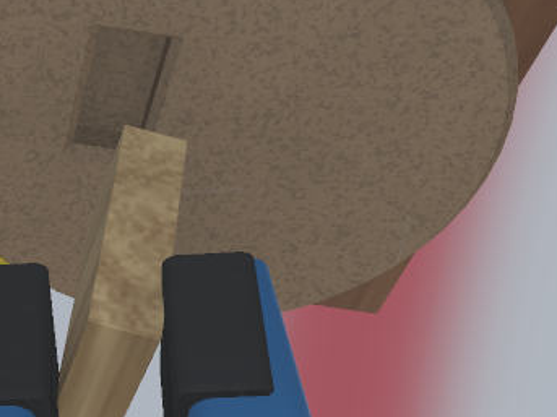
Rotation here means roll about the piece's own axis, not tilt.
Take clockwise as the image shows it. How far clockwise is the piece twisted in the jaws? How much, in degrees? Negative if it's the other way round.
16
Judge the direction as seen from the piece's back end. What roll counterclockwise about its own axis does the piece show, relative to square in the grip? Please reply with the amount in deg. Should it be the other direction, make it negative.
-16
